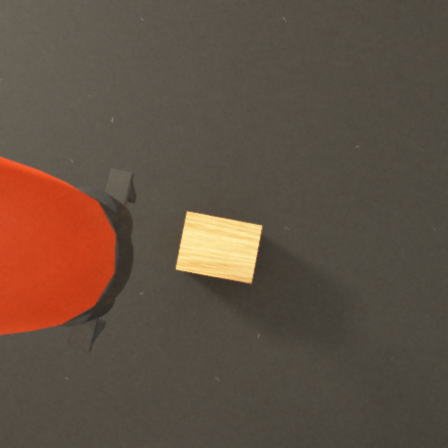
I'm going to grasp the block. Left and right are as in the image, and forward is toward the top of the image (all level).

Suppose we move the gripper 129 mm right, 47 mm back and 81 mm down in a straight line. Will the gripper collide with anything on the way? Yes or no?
Yes
